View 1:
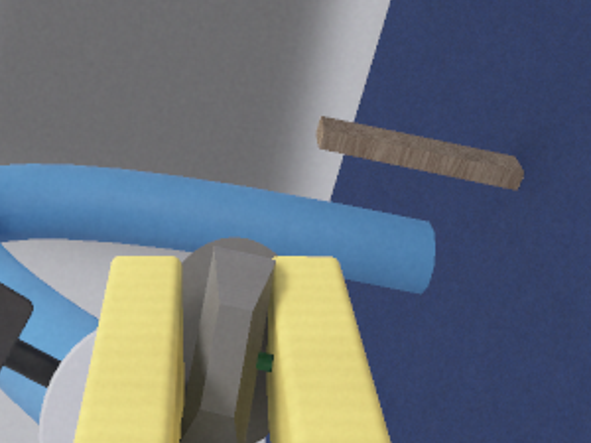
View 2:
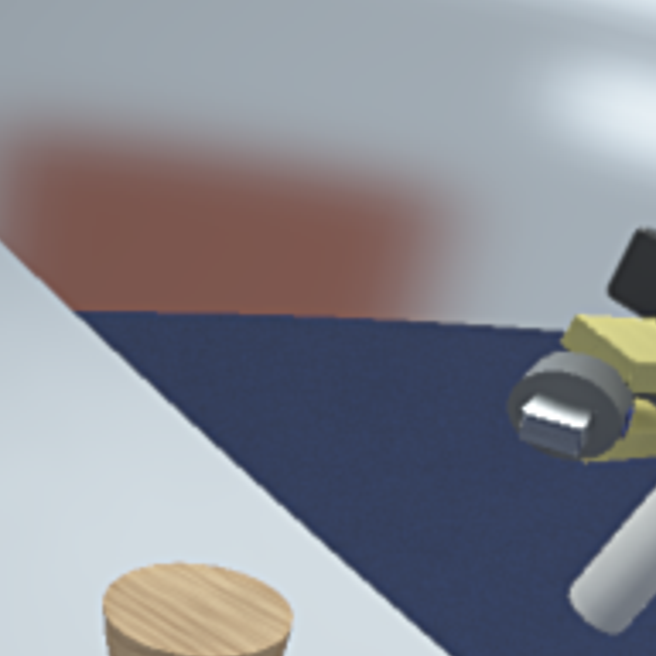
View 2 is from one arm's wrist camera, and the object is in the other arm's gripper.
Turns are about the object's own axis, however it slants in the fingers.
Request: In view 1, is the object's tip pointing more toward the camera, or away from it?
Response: away
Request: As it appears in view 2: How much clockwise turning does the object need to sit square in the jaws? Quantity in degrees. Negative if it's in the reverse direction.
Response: 11.8
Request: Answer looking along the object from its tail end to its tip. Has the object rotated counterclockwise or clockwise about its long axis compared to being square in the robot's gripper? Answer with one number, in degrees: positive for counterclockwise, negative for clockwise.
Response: -11.8
